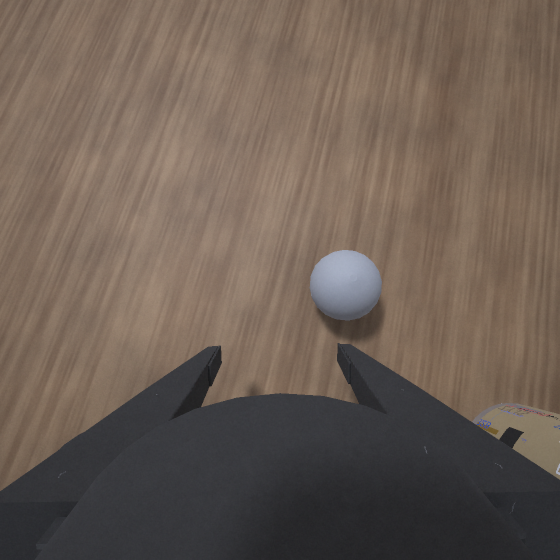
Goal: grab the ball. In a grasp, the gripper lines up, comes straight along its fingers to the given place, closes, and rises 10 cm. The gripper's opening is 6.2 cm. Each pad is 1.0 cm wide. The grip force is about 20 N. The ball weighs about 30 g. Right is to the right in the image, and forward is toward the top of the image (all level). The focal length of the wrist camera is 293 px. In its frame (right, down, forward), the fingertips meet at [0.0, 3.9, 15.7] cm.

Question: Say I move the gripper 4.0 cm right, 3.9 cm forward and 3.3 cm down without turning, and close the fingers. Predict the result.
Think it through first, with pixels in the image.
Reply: Open fingertips: [292, 291] and [384, 290]
Their height above the table: 1.7 cm
Way in: clear.
The fingers overlap it by 2.8 cm from their tips.
Width at the pads: 4.5 cm
Once gripped, the pads press on it head-on.
Weight: about 30 g
Center of mass: [344, 285]
The pads can hold that.
Answer: It's held firmly, and lifts cleanly.

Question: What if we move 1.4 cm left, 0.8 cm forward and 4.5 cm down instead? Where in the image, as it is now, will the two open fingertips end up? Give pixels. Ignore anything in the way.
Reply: [214, 339] and [304, 338]

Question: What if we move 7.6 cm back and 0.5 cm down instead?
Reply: [217, 509] and [341, 506]
